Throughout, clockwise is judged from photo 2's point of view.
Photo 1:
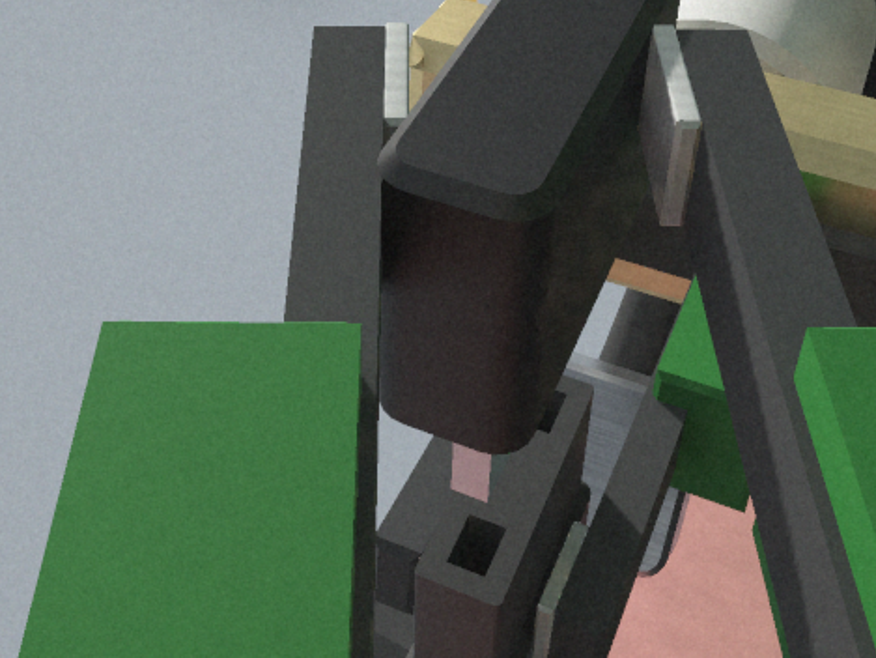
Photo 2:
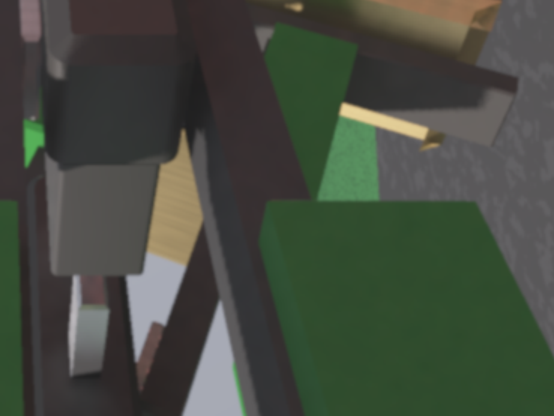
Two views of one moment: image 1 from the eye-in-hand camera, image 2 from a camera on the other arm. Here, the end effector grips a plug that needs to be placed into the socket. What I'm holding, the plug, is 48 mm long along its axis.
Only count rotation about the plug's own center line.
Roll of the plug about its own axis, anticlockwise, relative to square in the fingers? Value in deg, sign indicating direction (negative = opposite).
+24.0
